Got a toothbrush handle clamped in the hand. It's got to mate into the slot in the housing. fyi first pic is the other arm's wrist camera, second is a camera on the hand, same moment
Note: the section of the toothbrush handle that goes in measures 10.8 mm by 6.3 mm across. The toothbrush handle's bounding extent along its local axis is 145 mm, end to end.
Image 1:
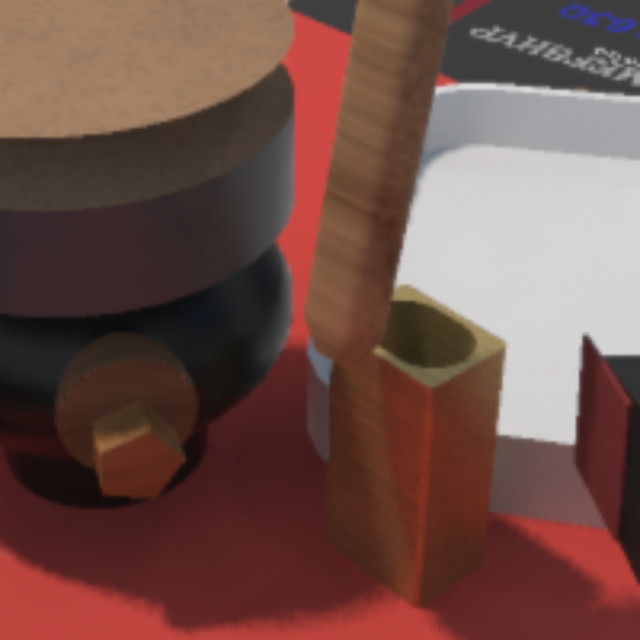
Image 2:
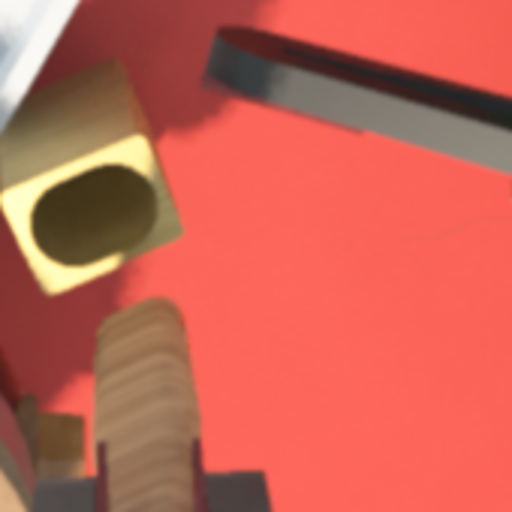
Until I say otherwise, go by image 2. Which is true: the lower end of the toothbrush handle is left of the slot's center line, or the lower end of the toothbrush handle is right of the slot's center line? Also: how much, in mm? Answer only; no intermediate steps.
right, 2.5 mm

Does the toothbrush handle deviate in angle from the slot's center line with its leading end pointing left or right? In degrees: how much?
right, 2°

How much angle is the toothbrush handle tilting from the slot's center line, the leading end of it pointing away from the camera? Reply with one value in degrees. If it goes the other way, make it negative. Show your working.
If it were straight, the toothbrush handle would be seen about 21° from end-on
It's seen about 10° from end-on
Its tail end leans 21 - 10 = 11° closer to the camera, so its leading end points farther from the camera
So: 11

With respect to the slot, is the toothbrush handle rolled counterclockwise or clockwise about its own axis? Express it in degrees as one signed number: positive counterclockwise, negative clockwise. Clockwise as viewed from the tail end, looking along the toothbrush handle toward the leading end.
3

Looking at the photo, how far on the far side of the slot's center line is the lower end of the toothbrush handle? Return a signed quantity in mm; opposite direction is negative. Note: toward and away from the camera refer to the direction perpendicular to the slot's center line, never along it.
13.3

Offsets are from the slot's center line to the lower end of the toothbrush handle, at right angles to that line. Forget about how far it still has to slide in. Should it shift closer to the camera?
Yes
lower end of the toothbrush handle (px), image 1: (337, 353)
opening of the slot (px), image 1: (417, 333)
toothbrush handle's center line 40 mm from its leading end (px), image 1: (400, 25)
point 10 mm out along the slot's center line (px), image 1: (422, 265)
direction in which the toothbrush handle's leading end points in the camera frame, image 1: [-0.13, 0.86, 0.49]
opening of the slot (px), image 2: (93, 215)
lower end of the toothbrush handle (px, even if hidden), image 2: (140, 324)
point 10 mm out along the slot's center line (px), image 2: (99, 242)
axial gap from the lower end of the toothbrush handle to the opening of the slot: 3.3 mm
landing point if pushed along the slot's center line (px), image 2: (137, 315)
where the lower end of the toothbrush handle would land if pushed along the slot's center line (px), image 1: (337, 376)

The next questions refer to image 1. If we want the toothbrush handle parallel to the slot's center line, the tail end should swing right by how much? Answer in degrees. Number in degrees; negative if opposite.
-8

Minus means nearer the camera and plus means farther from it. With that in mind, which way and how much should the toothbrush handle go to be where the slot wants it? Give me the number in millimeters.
+9.6 mm

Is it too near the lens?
Yes
